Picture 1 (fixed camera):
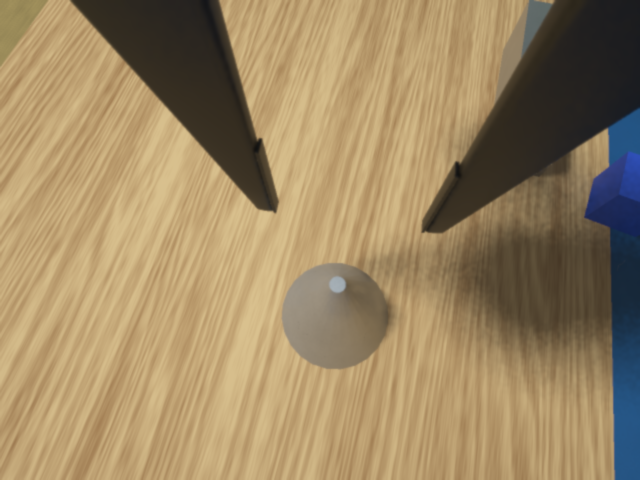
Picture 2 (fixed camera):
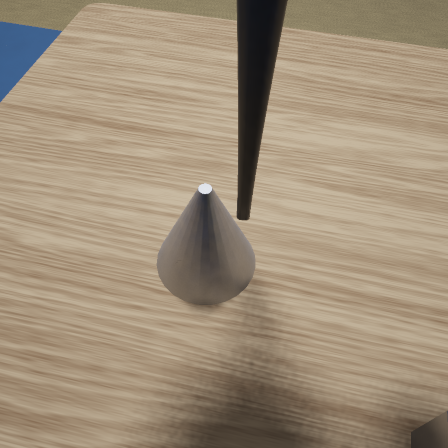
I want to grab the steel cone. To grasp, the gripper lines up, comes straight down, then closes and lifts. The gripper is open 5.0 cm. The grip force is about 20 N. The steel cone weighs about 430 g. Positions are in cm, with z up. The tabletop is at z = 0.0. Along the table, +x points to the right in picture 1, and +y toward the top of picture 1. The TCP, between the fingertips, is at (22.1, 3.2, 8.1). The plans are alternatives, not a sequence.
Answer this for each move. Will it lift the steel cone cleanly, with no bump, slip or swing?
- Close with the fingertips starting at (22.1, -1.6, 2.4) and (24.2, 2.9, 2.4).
No.
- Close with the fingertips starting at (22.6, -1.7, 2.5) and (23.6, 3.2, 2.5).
No.
